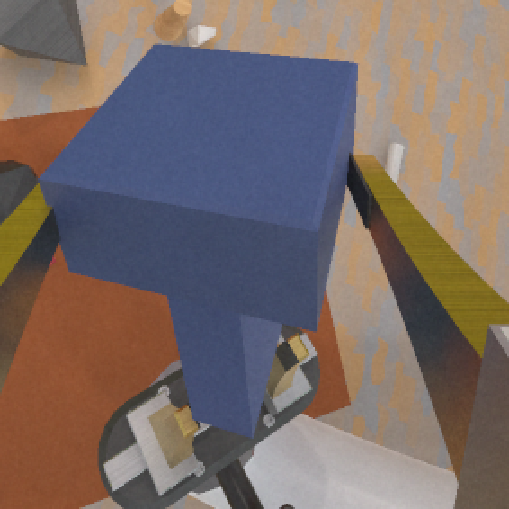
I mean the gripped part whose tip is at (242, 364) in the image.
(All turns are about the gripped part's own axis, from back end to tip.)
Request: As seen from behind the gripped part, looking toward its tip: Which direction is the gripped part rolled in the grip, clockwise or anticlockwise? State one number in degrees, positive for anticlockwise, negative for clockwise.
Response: -18
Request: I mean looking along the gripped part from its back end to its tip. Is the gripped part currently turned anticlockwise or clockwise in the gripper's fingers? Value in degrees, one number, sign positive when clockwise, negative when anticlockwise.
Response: 18
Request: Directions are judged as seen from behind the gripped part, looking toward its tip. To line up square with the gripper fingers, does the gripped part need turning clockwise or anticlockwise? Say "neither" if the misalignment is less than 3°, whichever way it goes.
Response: anticlockwise
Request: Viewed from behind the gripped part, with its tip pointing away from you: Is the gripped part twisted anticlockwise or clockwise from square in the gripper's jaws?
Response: clockwise
